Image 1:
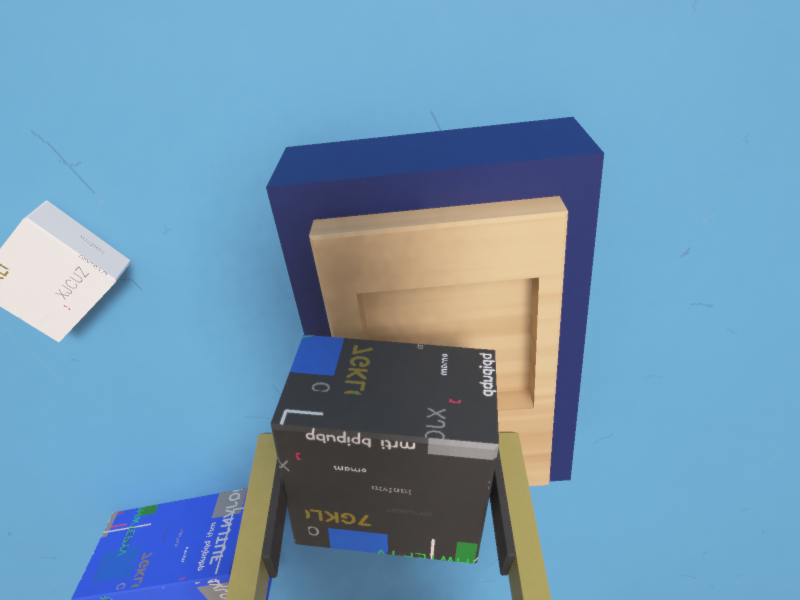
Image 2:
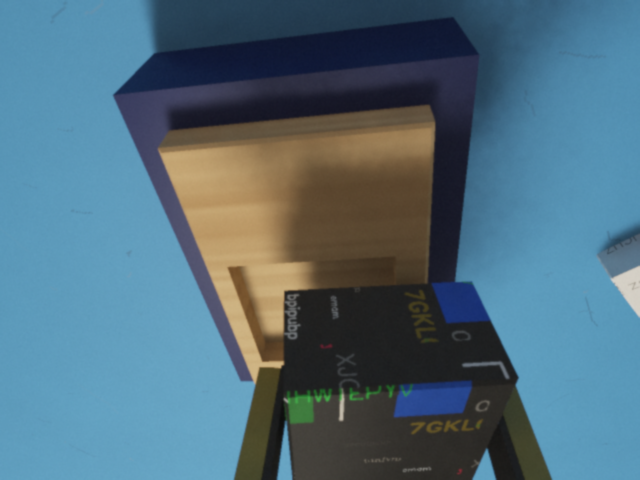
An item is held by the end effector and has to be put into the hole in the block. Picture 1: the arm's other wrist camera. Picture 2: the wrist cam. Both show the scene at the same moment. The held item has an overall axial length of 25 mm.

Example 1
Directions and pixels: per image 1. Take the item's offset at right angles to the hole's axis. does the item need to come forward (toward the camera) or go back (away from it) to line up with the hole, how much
forward, 3.8 mm

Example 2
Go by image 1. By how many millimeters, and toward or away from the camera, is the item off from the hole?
3.8 mm away from the camera.

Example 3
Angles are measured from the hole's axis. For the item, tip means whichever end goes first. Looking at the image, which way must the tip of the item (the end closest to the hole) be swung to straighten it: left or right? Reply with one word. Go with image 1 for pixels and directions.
left

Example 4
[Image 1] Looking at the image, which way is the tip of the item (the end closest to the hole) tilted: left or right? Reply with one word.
right

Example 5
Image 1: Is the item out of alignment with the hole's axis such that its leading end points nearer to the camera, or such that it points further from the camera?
nearer

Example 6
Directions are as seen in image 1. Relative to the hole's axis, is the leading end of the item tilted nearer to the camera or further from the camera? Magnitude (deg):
3 degrees nearer

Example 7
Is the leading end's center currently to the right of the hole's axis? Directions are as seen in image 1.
no

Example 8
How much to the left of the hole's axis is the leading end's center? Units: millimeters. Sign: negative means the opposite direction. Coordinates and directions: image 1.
+13.1

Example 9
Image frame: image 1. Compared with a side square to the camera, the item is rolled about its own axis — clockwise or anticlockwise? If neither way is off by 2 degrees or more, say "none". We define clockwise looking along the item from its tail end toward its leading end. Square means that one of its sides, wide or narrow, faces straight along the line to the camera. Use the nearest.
anticlockwise

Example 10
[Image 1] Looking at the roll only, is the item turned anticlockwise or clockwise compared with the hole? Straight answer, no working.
clockwise

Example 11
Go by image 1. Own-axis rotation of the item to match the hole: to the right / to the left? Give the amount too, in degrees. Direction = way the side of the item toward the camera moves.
7 degrees left
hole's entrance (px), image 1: (451, 355)
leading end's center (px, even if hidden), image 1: (397, 404)
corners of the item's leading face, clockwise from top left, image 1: (307, 335), (491, 349), (474, 464), (321, 449)
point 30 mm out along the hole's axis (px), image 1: (463, 455)
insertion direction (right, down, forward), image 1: [0.00, -0.57, 0.82]
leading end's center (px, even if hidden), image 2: (372, 344)
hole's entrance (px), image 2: (320, 316)
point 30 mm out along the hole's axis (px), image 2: (314, 427)
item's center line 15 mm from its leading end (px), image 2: (383, 401)
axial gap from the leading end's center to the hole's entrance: 11.8 mm
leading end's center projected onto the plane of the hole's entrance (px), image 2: (369, 305)
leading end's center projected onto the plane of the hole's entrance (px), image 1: (397, 370)

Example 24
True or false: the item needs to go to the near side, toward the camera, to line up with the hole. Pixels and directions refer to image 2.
False

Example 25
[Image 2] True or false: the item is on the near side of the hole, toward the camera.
True
